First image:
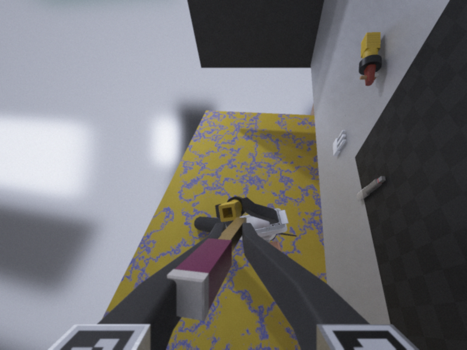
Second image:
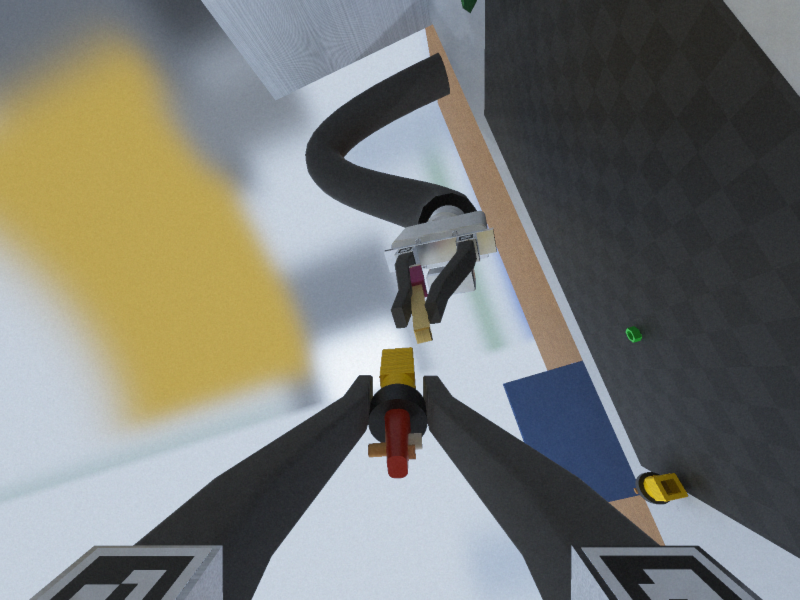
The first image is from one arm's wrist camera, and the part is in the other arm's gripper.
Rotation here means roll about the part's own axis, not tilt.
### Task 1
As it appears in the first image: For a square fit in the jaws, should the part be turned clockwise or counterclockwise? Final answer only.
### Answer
counterclockwise
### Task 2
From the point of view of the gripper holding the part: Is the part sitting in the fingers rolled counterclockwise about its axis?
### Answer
yes
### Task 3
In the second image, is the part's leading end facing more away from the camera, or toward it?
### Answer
away
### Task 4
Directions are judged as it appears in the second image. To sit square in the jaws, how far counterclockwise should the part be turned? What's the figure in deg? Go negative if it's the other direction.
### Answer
-5
